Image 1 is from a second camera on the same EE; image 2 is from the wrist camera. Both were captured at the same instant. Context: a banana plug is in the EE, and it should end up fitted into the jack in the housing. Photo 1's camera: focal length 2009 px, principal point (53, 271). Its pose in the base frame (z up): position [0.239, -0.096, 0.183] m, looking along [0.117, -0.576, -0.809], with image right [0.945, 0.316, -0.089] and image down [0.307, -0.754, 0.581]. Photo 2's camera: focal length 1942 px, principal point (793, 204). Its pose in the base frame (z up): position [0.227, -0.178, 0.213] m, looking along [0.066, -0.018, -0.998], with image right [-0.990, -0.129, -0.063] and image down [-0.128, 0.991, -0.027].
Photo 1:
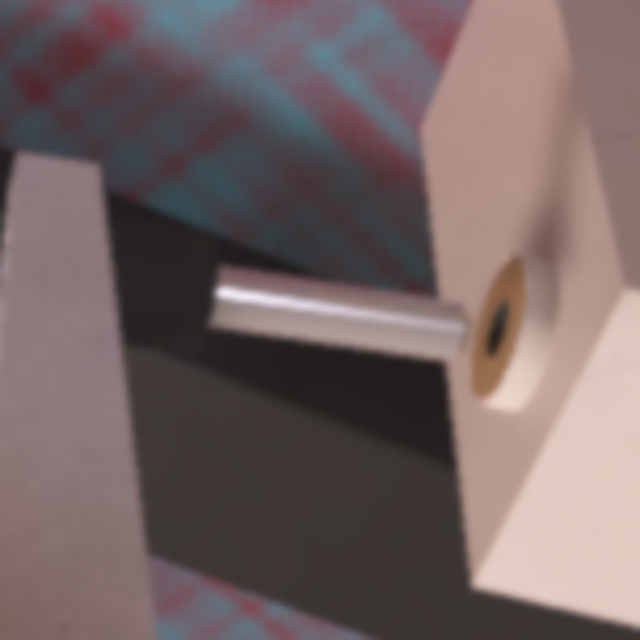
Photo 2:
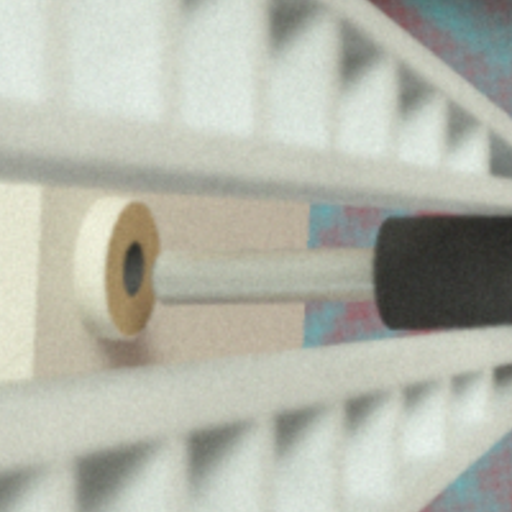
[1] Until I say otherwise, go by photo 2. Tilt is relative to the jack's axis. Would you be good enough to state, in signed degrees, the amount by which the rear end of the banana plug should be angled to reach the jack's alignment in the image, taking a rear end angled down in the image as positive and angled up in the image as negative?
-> +4°
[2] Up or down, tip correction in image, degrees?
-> Up 4°
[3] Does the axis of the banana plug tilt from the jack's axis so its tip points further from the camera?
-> yes
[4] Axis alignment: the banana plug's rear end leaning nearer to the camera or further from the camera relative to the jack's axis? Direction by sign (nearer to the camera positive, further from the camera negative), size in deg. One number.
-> 4
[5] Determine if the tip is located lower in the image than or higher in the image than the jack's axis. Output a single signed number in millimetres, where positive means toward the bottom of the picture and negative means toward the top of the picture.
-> 1
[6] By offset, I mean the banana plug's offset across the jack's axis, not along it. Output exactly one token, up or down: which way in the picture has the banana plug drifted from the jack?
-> down
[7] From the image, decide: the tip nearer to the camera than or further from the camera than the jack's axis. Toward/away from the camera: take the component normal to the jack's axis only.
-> nearer
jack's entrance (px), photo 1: (498, 328)
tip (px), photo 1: (463, 332)
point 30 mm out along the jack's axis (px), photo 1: (76, 223)
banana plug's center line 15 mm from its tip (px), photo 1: (247, 300)
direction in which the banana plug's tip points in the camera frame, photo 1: [0.99, 0.15, 0.09]
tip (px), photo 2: (158, 278)
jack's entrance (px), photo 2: (133, 268)
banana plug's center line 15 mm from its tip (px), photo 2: (352, 274)
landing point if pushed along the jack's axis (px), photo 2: (120, 276)
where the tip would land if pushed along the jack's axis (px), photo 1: (504, 342)
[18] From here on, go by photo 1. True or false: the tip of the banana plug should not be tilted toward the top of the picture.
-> True
